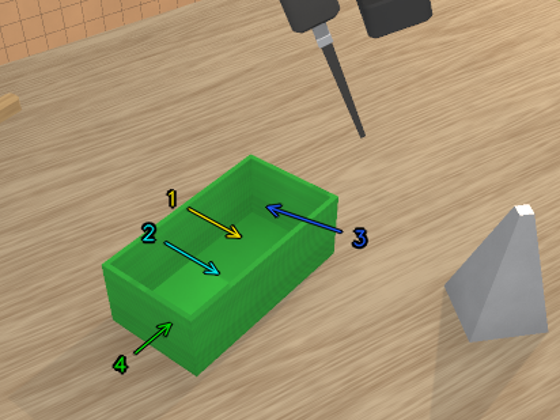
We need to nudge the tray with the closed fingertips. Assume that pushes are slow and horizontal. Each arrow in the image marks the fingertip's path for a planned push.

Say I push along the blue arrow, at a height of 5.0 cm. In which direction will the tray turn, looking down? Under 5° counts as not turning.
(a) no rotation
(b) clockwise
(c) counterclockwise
c
